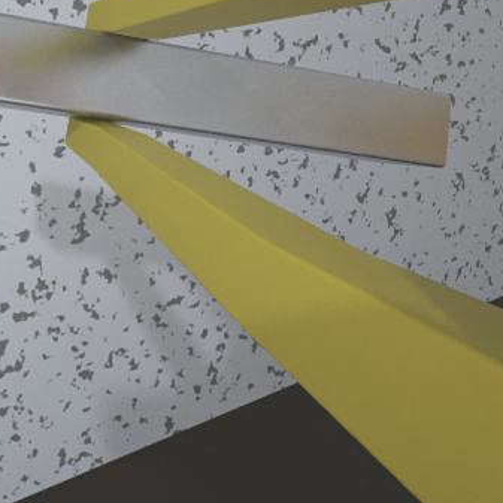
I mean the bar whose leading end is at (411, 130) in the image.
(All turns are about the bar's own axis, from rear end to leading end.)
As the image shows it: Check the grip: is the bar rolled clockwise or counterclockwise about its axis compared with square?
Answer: counterclockwise
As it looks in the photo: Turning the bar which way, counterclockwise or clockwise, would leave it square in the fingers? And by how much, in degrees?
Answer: clockwise, 8°
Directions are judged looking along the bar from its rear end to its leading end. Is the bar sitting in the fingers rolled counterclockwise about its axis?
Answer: yes
